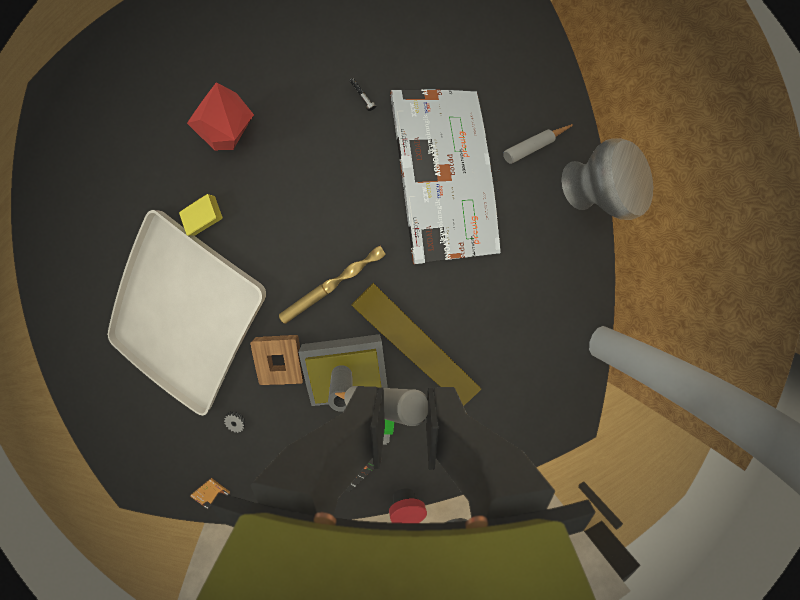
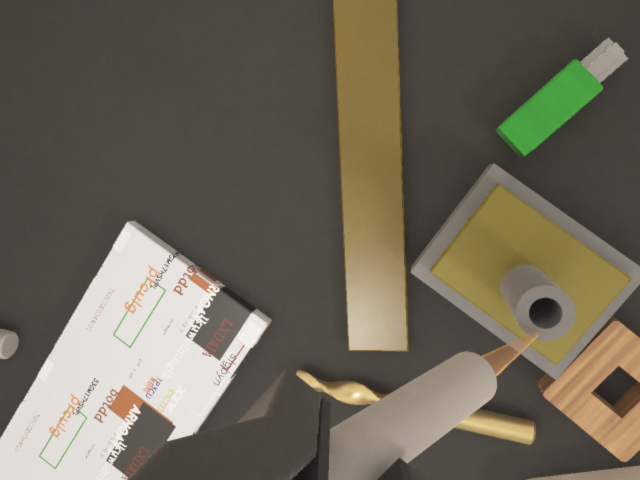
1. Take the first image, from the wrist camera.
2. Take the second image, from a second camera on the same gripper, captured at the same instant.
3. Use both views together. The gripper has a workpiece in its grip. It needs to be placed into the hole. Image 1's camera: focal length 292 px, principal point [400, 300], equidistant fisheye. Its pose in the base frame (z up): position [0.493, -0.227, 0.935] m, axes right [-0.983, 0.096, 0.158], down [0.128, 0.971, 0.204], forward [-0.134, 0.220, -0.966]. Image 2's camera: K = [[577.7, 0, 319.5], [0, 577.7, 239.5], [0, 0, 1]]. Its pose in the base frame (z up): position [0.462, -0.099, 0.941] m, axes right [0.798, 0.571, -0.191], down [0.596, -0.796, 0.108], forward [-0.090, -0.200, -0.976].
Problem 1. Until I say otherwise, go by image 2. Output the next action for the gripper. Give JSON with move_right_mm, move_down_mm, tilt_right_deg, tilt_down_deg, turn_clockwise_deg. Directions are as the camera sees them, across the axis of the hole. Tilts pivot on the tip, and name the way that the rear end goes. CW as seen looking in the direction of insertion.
{"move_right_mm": 2.7, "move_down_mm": -7.0, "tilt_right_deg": 32, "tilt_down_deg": -5, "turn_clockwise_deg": 0}
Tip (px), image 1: [336, 393]
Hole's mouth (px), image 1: [340, 401]
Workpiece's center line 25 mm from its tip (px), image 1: [346, 396]
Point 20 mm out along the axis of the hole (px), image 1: [339, 416]
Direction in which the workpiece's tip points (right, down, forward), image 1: [-0.47, 0.24, 0.85]
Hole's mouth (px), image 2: [545, 313]
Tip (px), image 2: [536, 334]
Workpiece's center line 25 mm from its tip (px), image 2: [501, 357]
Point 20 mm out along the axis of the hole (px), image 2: [558, 329]
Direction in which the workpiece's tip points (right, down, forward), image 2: [0.68, -0.16, 0.72]
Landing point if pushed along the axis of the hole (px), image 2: [535, 333]
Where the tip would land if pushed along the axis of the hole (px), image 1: [336, 393]

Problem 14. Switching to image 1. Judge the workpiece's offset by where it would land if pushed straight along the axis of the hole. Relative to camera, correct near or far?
Far

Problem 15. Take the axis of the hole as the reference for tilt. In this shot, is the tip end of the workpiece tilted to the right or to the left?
It's tilted to the left.

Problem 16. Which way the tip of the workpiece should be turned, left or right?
It should be turned to the right.

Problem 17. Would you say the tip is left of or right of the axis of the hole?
Left

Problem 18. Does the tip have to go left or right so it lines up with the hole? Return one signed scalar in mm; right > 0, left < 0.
4
